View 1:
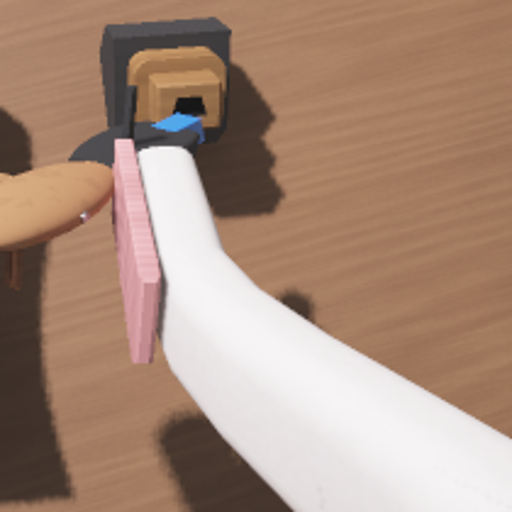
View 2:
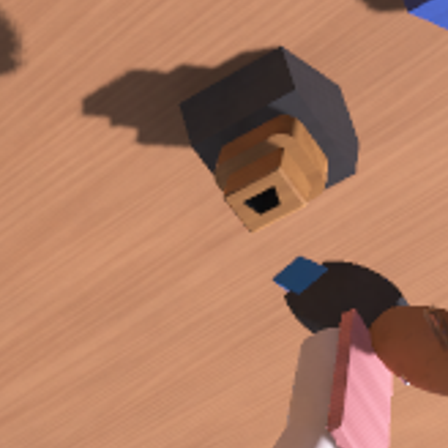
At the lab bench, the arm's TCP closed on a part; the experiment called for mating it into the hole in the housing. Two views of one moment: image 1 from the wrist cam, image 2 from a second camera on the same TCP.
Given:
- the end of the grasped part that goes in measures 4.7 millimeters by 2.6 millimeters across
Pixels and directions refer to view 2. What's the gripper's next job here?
Swing the part's tail end 31° to the left and 25° further from the camera, pivoting on its tip. Twist it 5° anticlockwise, as seen from its tail end. Move the part 5.0 mm to the left. Then guide it straight in.
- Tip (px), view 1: (188, 125)
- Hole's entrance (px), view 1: (189, 107)
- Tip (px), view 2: (290, 274)
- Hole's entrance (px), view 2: (264, 202)
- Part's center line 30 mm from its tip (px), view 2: (431, 346)
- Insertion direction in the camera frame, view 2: [0.05, -0.54, 0.84]
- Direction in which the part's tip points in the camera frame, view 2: [-0.53, -0.22, 0.82]
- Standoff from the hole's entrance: 15.9 mm
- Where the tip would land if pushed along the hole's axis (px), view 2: (302, 206)
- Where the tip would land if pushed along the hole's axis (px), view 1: (161, 87)
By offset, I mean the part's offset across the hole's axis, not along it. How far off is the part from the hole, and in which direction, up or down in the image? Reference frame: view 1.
2.9 mm up
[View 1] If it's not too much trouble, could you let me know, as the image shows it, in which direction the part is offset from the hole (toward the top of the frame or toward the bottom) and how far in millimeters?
Toward the top of the frame, 2.9 mm
